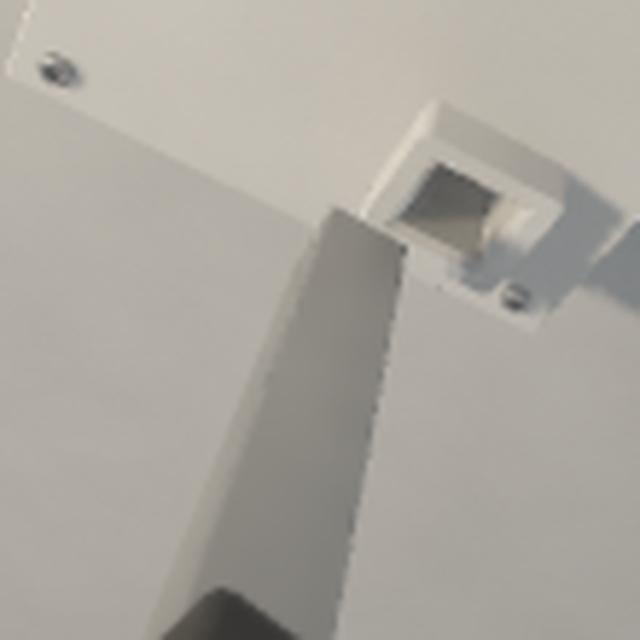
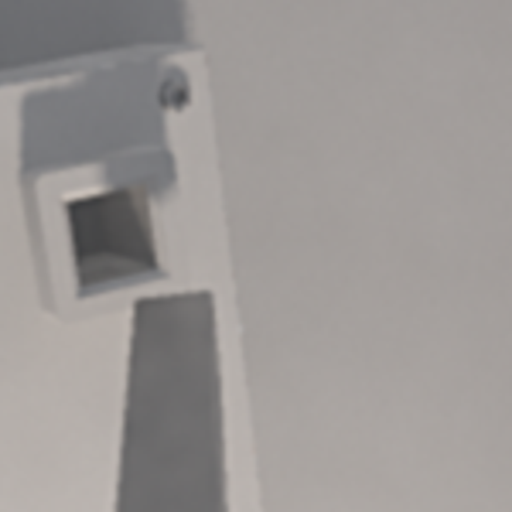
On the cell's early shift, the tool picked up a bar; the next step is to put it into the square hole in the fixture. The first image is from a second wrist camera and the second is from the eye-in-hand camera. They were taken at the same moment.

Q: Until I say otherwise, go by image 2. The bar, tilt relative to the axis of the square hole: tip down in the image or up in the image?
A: Up
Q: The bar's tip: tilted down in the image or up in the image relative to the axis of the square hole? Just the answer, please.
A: Up
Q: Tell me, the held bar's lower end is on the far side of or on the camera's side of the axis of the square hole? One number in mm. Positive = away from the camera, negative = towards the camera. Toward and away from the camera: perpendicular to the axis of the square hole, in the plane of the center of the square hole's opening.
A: 7
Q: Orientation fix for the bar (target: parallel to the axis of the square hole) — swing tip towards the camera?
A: Yes
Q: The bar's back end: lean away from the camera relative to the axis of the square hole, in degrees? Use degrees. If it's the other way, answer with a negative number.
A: -19
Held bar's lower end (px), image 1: [349, 261]
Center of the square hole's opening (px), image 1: [457, 219]
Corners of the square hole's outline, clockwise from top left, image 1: [437, 168], [521, 212], [475, 266], [395, 226]
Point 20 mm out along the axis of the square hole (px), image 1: [428, 340]
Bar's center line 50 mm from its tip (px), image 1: [282, 482]
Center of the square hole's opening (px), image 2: [116, 236]
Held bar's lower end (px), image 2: [177, 332]
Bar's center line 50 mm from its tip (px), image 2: [174, 500]
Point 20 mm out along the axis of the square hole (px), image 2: [177, 255]
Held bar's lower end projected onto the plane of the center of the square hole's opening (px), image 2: [137, 315]
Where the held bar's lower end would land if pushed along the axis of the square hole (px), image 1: [373, 185]
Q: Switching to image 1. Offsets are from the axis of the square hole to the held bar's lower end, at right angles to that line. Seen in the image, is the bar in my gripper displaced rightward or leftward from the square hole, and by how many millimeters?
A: Leftward, 11 mm
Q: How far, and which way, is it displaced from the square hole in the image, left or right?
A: 11 mm left
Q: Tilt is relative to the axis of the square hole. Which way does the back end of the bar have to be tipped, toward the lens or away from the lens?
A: Away from the lens
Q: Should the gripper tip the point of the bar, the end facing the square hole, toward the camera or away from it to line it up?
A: Toward the camera
